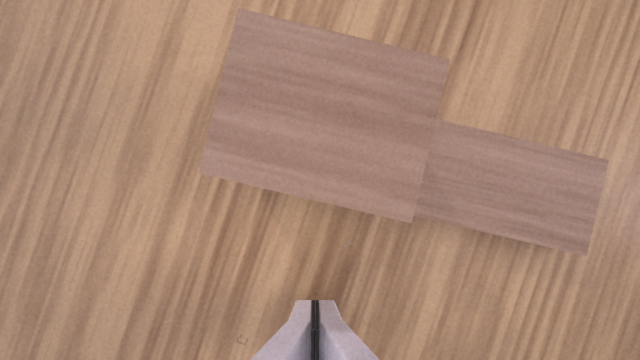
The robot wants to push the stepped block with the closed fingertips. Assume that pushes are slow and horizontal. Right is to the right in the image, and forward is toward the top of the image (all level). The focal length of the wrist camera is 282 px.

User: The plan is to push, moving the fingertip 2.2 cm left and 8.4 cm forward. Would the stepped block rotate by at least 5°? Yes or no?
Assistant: Yes

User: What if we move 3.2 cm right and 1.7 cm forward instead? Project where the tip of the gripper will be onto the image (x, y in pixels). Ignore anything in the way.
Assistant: (389, 286)
